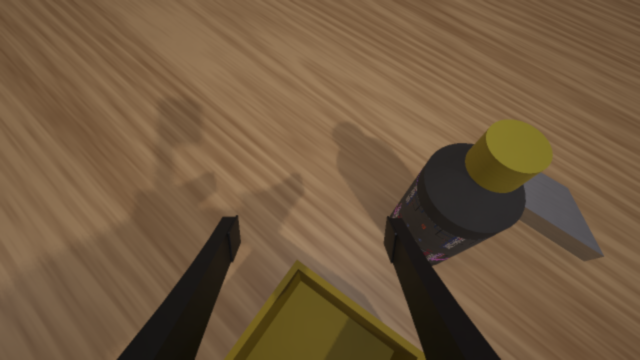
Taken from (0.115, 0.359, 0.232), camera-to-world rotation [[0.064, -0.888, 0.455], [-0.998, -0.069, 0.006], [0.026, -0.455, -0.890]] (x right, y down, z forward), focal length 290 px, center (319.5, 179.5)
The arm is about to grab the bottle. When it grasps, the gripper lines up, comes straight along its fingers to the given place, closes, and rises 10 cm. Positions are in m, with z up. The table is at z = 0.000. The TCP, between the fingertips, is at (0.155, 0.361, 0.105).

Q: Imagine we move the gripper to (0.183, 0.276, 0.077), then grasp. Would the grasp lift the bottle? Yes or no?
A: Yes

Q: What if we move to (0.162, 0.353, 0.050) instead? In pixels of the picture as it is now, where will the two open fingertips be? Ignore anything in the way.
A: (274, 245) and (378, 246)

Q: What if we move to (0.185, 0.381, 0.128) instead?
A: (195, 142) and (349, 144)

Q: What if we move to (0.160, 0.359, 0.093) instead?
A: (251, 226) and (384, 227)

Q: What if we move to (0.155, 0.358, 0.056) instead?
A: (262, 253) and (372, 254)

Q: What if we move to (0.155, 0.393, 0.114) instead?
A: (160, 217) and (316, 218)

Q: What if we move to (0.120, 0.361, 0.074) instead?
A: (239, 317) and (373, 317)

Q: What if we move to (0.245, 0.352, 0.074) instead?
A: (287, 116) and (383, 118)

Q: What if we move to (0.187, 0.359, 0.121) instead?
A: (250, 151) and (395, 153)
